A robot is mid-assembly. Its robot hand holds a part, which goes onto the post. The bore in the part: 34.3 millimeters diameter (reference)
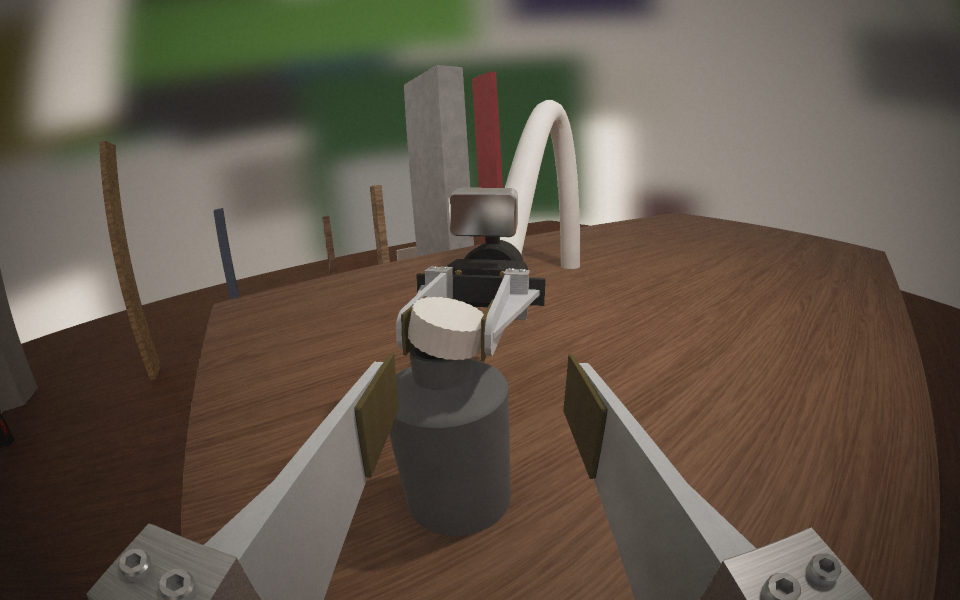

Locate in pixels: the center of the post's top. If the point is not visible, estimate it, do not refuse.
(439, 347)
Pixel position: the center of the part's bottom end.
(444, 339)
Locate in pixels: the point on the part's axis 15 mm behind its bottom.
(450, 314)
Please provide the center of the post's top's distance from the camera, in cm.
20.3 cm
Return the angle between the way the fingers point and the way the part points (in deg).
94.4°
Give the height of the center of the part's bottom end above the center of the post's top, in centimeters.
0.6 cm
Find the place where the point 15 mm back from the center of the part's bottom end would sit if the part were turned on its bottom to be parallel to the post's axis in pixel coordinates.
(441, 312)
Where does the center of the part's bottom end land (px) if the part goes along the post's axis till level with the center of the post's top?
(445, 350)
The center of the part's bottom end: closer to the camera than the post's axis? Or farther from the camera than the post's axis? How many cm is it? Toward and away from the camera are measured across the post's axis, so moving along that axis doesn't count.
closer, 0.3 cm
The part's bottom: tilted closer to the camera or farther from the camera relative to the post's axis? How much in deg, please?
farther, 4.4°
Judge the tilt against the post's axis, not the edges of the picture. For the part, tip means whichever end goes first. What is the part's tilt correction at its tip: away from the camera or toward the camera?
The tip needs 4.4° toward the camera.
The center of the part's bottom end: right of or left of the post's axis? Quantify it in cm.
right, 0.3 cm
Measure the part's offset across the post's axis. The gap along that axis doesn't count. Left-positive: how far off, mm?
-3 mm
